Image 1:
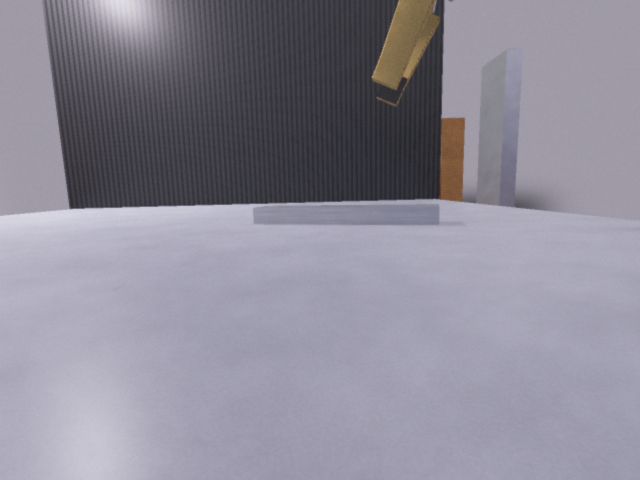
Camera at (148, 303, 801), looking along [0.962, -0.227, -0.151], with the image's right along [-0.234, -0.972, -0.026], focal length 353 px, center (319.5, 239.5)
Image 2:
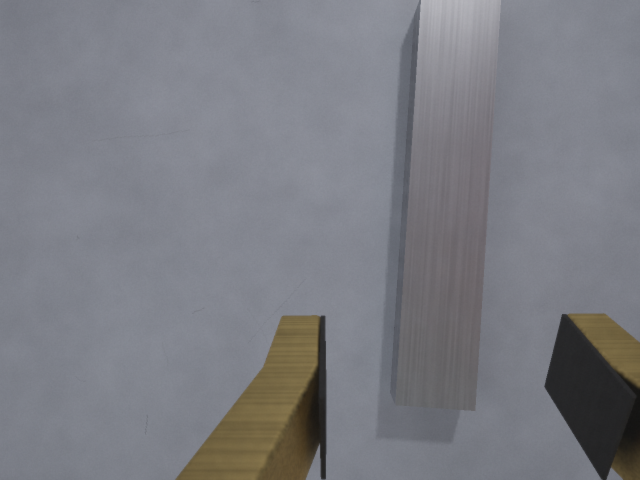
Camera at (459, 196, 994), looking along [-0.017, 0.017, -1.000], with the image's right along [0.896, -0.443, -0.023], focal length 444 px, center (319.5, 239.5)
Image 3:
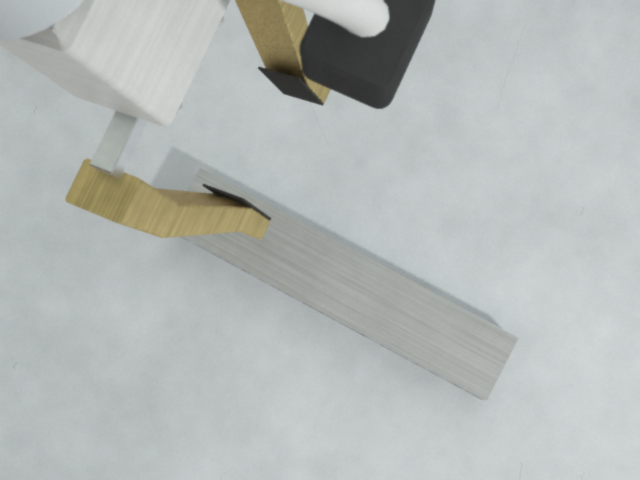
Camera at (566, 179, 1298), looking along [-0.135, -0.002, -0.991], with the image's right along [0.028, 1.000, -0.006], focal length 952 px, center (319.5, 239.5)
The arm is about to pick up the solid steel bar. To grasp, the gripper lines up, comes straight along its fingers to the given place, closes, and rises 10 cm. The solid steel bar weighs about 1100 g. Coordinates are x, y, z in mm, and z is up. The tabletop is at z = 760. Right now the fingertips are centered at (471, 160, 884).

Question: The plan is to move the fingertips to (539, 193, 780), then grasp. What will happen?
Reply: A finger hits the solid steel bar on the way in.
